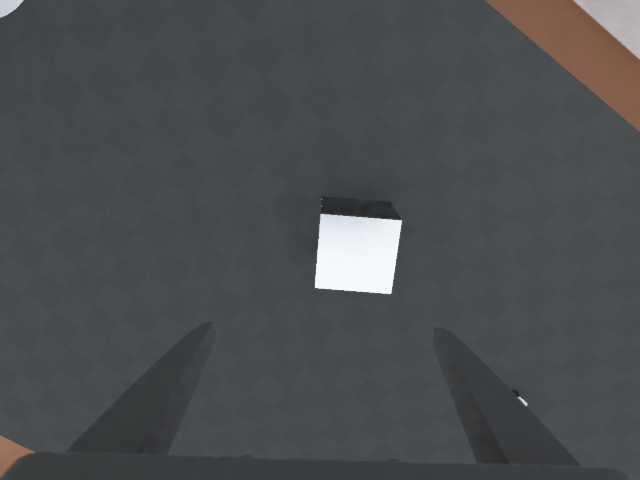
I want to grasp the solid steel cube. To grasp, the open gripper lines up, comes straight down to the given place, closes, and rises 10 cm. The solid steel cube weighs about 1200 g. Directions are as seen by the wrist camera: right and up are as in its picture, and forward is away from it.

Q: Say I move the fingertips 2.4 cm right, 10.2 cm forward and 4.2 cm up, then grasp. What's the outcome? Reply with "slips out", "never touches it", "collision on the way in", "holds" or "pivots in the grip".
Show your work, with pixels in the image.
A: Open fingertips: [286, 238] and [427, 241]
Their height above the table: 4.2 cm
Way in: clear.
The fingers overlap it by 1.1 cm from their tips.
Width at the pads: 5.3 cm
Once gripped, the pads press on it head-on.
Weight: about 1200 g
Center of mass: [354, 242], 0.7 cm horizontally from the middle of where it's gripped
The pads can hold that.
Answer: holds
